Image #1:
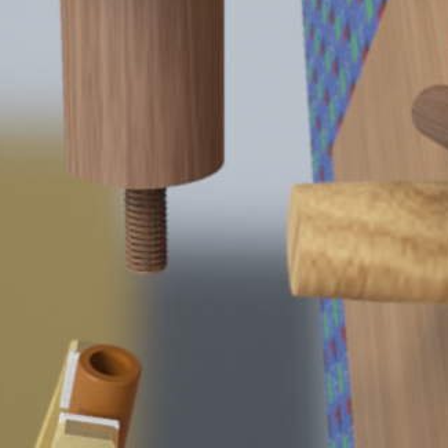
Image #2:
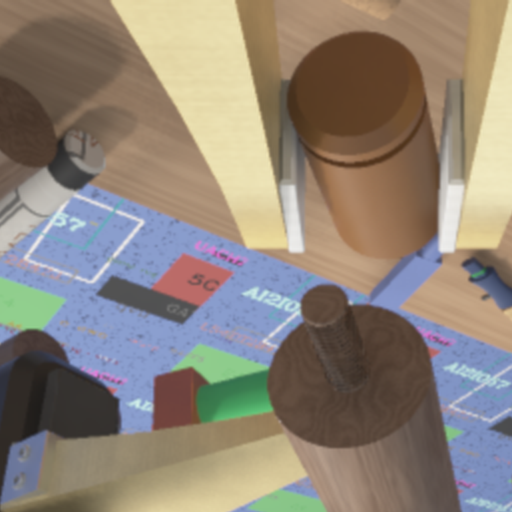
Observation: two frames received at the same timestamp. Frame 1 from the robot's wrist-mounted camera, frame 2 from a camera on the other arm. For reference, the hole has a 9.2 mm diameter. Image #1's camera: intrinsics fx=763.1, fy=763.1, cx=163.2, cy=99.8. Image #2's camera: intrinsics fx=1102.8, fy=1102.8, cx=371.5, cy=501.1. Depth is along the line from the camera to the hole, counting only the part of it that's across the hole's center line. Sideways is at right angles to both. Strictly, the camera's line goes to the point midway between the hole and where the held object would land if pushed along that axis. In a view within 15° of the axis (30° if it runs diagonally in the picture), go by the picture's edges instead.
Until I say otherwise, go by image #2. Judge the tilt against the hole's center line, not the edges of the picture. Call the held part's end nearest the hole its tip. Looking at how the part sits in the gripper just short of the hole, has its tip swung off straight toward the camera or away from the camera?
Its tip has swung 11° away from the camera.

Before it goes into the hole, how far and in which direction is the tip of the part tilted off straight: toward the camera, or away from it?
11° away from the camera

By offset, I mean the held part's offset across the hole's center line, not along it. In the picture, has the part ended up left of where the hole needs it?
Yes

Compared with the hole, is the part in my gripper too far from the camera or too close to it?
It's too far from the camera.

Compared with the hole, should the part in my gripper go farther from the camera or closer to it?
It should go closer to the camera.

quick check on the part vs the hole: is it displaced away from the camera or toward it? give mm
away from the camera, 7 mm
